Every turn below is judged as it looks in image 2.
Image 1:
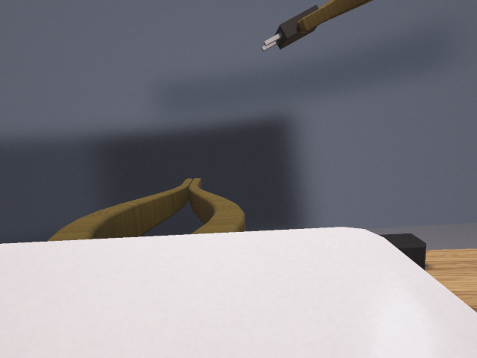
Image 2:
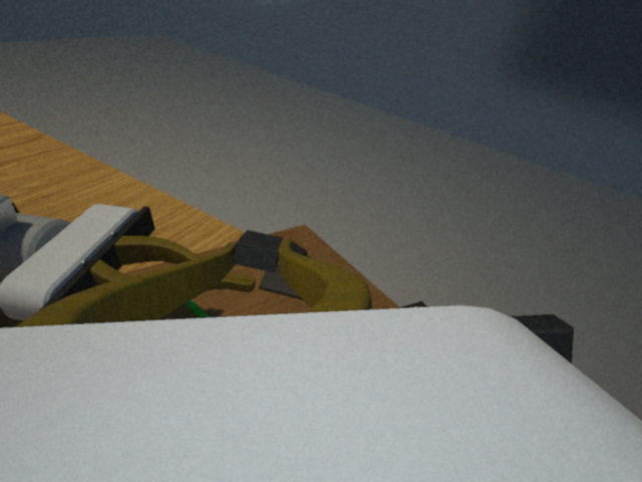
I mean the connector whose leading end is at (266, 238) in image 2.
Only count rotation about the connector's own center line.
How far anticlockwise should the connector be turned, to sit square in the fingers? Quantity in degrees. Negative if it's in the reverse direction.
16
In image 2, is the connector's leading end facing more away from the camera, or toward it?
away
